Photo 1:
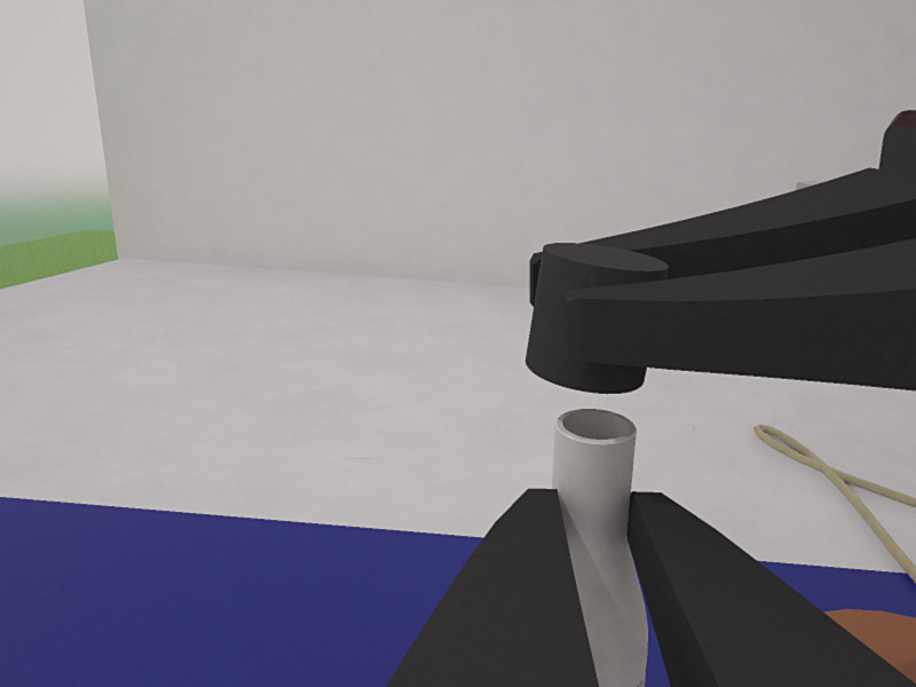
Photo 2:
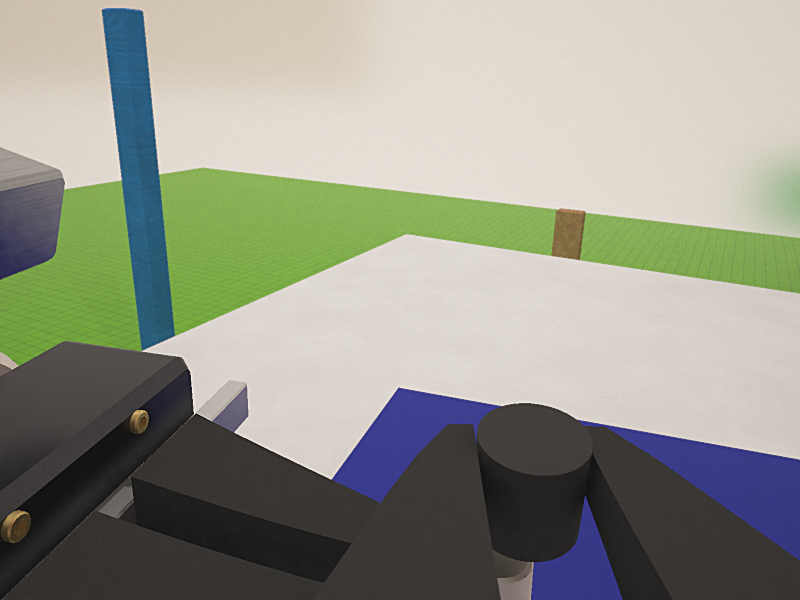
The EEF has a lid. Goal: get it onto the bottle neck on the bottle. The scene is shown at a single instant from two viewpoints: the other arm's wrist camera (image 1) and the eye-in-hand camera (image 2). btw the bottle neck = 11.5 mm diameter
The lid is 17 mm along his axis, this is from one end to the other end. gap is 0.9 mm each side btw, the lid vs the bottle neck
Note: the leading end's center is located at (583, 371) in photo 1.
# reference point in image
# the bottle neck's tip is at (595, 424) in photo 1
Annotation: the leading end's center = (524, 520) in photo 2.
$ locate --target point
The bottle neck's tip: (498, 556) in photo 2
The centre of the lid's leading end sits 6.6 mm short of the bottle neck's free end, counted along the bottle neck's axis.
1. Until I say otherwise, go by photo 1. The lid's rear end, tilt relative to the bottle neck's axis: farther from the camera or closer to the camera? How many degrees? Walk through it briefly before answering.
Leading end at (583, 371)
10 mm back along its center line: (595, 306)
If it were straight, that would be at (587, 306)
The difference has a component of 0.9 px farther from the camera
At about 1.96 px/mm, that's 0.9 / 1.96 = 0.5 mm
Its rear end leans asin(0.5 / 10) = 3° that way, so its leading end points closer to the camera
=> Farther, 3°
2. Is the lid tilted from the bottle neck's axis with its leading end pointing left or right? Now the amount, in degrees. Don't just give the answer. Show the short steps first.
Leading end at (583, 371)
10 mm back along its center line: (595, 306)
If it were straight, that would be at (587, 306)
The difference has a component of 7.9 px right
At about 7.18 px/mm, that's 7.9 / 7.18 = 1.1 mm
Its rear end leans asin(1.1 / 10) = 6° that way, so its leading end points left
=> Left, 6°
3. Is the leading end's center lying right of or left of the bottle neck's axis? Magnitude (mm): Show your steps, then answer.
Leading end at (583, 371), bottle neck at (595, 424)
Gap along the axis ≈ 6.6 mm
Pushed straight on, it lands at (580, 413)
Its miss has a component of 15.4 px left
Scale that way ≈ 6.96 px/mm
Offset = 15.4 / 6.96 = 2.2 mm
=> Left, 2.2 mm
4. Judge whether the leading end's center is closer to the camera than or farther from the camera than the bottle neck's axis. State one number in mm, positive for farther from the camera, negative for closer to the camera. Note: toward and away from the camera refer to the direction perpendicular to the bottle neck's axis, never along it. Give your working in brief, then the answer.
Photo 1: leading end at (583, 371), bottle neck at (595, 424)
Photo 2: leading end at (524, 520), bottle neck at (498, 556)
Let g be the gap along the axis, d the offset away from photo 1's camera, and s the offset to the right in photo 1
s ≈ -2.2 mm
In photo 1 it looks 7.5 mm out along the axis: 0.91 g + 0.43 d = 7.5
In photo 2 it looks 3.9 mm across the axis (right is positive): 0.98 d - 0.19 s = 3.9
Solving: g = 6.6 mm, d = 3.6 mm
=> 3.6
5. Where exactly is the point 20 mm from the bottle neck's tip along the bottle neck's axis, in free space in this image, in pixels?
(605, 290)
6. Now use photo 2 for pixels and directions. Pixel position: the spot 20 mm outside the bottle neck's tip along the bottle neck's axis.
(504, 453)
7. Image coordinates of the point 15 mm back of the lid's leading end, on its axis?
(532, 448)
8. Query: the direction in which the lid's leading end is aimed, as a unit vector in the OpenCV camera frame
[0.00, 0.90, 0.44]
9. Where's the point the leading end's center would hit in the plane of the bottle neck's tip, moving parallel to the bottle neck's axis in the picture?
(522, 553)
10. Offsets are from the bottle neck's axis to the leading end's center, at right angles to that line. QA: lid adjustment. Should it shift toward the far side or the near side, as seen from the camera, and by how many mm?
Near side, 1.6 mm
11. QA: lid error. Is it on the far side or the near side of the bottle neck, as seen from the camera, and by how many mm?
Far side, 1.6 mm
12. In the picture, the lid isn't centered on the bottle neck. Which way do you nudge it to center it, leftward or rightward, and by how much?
Leftward, 3.9 mm
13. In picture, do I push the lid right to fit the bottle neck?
No
